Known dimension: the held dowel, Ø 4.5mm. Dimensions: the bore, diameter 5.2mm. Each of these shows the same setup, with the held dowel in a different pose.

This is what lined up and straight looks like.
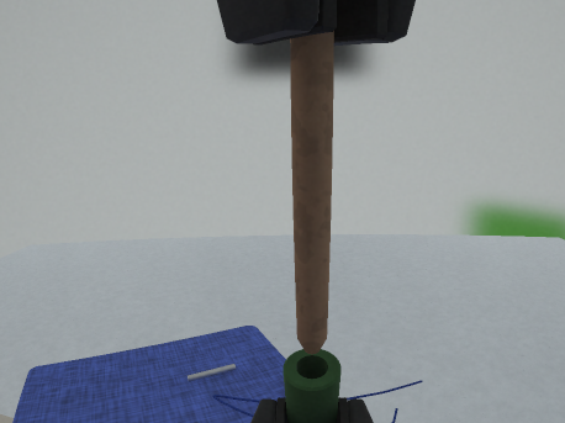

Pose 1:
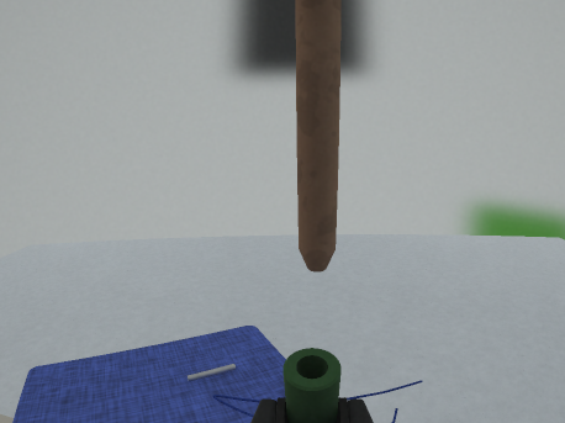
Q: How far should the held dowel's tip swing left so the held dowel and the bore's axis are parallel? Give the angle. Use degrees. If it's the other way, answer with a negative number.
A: 0

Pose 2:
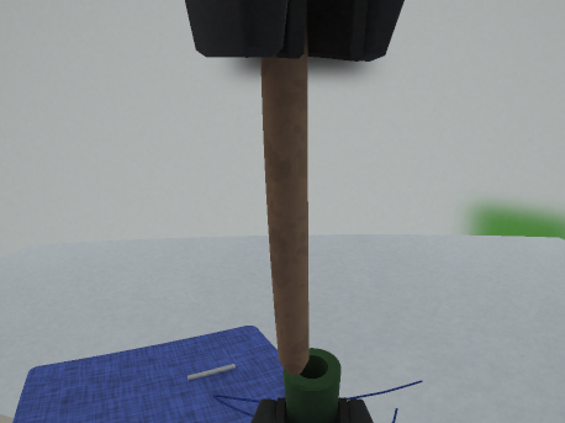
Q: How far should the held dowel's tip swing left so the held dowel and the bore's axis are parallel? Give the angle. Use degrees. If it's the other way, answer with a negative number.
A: 0

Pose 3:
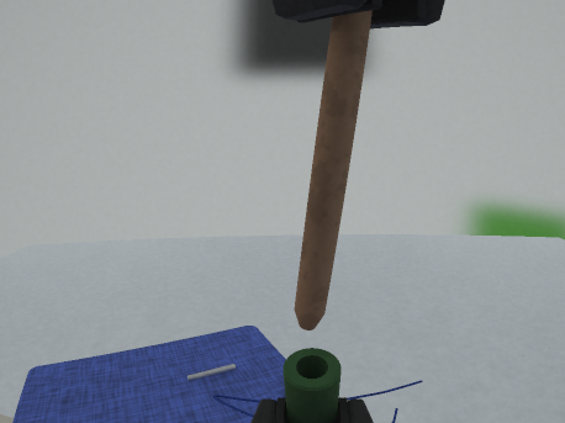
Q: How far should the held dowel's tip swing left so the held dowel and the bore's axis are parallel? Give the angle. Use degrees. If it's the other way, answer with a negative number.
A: -7

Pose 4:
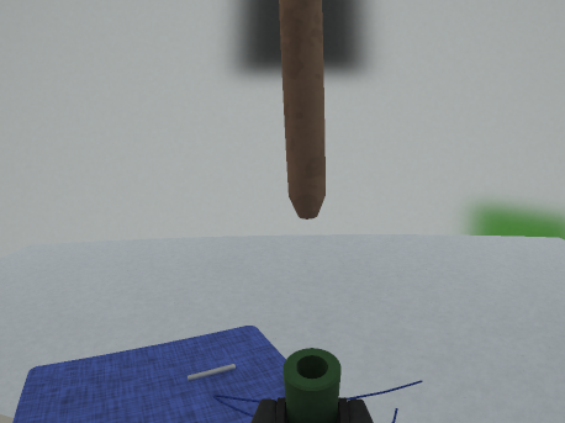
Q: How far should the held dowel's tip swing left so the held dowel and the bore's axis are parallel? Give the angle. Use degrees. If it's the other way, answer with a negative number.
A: 2

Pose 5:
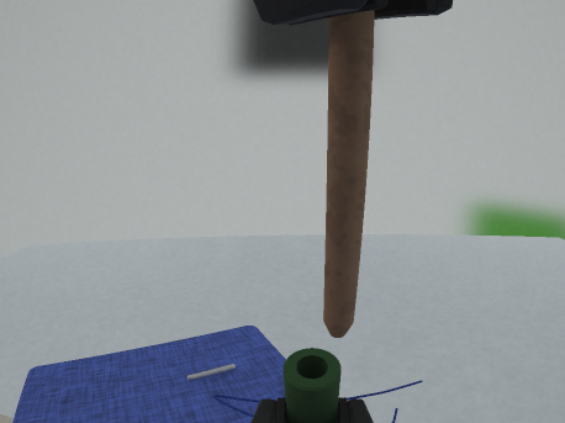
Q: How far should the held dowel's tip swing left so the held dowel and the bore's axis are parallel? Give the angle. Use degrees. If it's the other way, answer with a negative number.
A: 0

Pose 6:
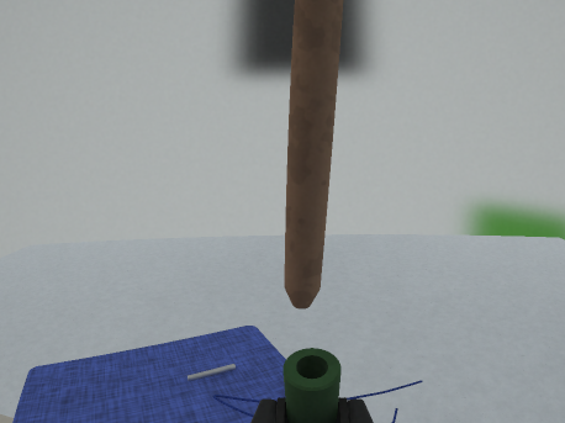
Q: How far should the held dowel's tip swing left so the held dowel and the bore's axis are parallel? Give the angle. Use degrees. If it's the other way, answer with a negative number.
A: -3

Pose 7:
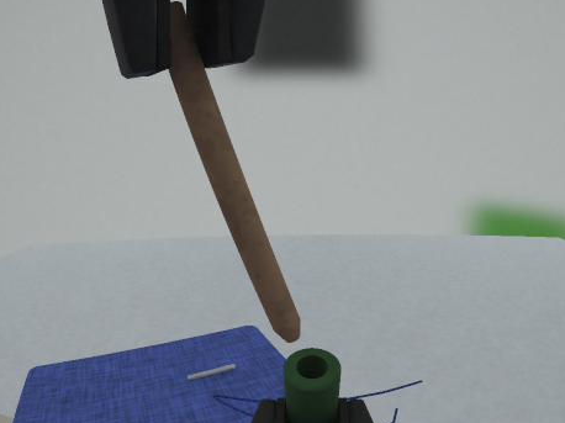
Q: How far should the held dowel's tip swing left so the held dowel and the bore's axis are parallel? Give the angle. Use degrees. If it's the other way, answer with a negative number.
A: 18
